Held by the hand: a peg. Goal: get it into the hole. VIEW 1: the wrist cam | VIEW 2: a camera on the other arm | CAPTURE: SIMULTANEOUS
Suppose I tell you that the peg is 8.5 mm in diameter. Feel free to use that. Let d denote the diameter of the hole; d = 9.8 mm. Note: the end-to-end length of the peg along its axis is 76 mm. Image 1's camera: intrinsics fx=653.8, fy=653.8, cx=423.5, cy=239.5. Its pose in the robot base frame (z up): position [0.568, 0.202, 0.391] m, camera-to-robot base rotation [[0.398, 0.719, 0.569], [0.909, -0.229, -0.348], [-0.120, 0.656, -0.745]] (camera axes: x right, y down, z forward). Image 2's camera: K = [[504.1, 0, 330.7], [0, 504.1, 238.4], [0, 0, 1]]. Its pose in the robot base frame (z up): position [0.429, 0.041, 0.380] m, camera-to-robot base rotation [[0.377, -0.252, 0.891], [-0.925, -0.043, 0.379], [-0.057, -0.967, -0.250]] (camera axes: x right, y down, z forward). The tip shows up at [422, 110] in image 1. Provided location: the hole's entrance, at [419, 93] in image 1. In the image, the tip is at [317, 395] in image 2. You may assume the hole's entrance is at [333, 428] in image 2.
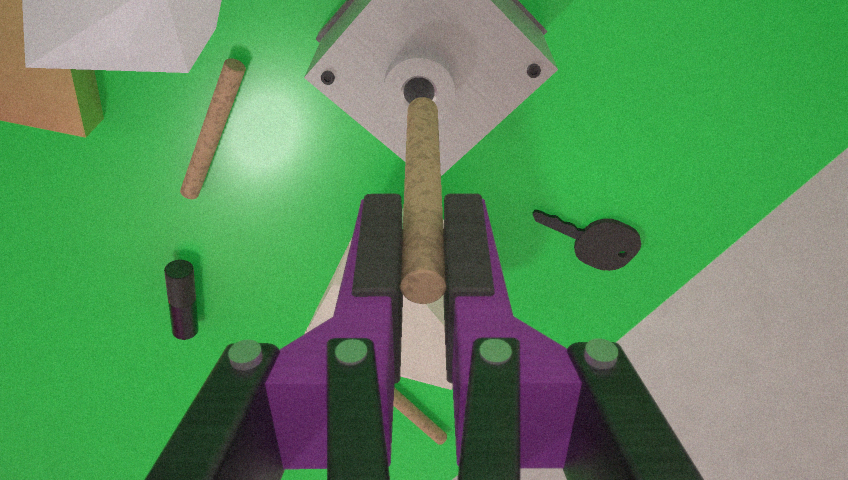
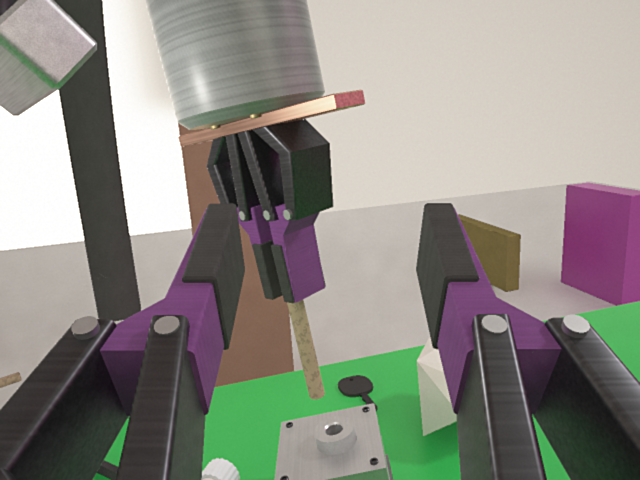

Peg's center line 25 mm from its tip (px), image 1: [422, 154]
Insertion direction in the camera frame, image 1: [0.02, -0.57, 0.82]
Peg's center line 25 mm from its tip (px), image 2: [307, 353]
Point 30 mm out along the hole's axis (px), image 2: [322, 380]
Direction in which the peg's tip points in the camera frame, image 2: [0.20, 0.96, 0.22]
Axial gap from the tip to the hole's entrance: 23.0 mm
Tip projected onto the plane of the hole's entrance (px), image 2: [326, 432]
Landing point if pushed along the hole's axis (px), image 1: [423, 80]
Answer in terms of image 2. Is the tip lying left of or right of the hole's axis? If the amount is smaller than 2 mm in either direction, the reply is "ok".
Left
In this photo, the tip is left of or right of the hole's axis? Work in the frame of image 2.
Left
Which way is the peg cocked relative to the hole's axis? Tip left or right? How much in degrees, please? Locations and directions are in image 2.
0.8° left
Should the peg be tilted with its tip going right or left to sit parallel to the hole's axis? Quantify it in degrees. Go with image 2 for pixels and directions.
0.8° right
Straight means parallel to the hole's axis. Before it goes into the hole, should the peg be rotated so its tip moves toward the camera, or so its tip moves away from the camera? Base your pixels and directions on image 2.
It should be rotated so its tip moves away from the camera.
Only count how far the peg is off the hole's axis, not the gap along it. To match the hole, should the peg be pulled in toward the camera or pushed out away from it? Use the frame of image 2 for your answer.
Pushed out
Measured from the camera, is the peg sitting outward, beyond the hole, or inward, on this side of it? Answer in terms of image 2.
Inward
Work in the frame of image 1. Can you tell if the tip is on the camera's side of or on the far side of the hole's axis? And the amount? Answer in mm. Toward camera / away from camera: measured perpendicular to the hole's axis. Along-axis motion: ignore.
4.4 mm to the camera's side
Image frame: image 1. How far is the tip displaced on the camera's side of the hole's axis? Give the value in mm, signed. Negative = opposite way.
4.4
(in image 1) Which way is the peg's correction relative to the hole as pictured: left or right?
Left
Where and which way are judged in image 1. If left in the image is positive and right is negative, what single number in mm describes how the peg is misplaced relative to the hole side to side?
-1.3 mm
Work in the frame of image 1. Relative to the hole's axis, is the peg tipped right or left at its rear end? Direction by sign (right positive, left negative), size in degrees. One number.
1.1
